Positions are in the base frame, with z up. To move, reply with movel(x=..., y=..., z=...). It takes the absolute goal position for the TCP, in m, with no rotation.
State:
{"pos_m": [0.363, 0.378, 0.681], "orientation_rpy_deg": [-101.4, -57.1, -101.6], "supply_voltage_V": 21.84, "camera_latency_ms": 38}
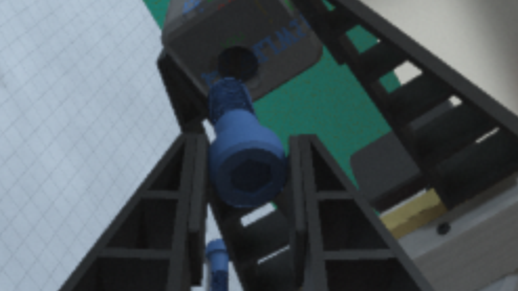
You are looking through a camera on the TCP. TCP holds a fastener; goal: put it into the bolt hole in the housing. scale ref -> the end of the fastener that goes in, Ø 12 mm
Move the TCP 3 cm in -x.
movel(x=0.333, y=0.378, z=0.681)
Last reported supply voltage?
21.84 V
